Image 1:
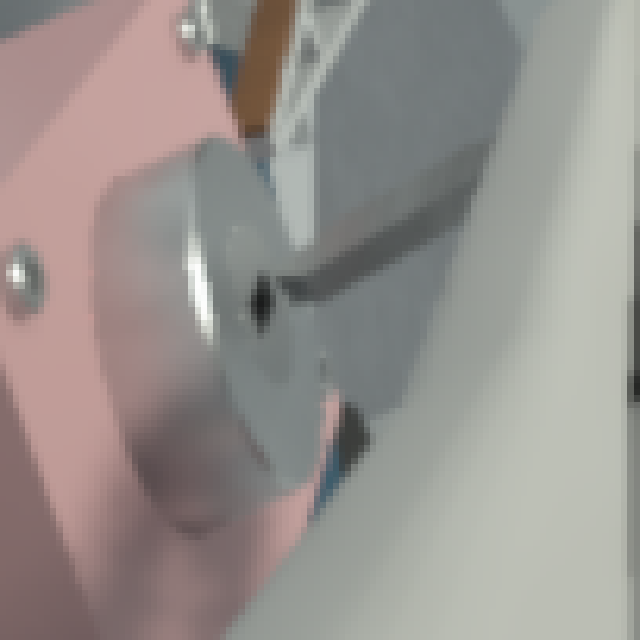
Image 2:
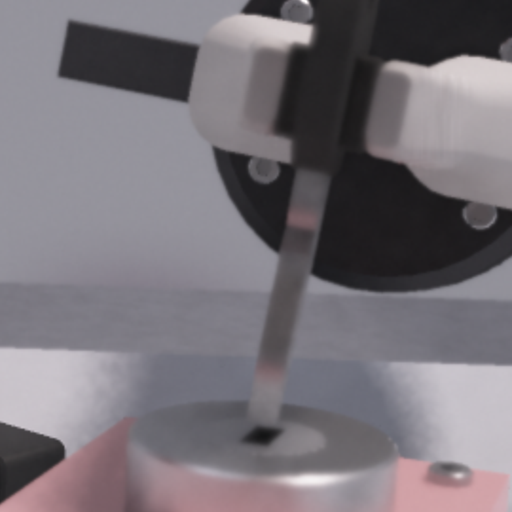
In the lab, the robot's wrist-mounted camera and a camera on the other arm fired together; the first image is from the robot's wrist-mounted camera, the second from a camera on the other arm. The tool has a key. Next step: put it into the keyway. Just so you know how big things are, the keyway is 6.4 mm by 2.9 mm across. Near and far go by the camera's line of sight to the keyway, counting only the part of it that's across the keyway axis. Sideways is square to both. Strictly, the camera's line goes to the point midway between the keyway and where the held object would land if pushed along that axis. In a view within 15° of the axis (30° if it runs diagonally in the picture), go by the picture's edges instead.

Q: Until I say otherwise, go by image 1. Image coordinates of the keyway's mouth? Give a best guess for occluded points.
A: [261, 302]

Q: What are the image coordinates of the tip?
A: [285, 284]

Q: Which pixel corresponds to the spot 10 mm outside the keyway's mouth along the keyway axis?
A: [380, 248]

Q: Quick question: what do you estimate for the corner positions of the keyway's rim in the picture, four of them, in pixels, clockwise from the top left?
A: [262, 267], [275, 302], [260, 340], [247, 303]

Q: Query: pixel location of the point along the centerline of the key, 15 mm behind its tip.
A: [448, 191]

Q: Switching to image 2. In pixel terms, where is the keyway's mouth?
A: [262, 436]

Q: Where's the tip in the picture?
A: [261, 421]

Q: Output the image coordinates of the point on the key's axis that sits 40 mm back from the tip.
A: [349, 9]

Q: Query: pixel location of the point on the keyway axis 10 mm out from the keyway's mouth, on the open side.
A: [268, 335]

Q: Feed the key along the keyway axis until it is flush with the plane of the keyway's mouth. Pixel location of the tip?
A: [260, 439]

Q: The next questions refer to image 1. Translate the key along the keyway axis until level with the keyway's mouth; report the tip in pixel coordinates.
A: [263, 294]

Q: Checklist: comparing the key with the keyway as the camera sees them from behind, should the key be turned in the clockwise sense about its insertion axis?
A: Yes

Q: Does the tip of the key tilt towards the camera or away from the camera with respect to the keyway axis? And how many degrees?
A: away, 9 degrees

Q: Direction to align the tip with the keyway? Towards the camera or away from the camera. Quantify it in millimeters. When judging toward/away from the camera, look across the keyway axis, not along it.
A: towards, 1.1 mm

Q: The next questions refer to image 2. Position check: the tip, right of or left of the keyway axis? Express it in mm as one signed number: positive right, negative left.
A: -0.2

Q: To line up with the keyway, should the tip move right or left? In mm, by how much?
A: right, 0.2 mm
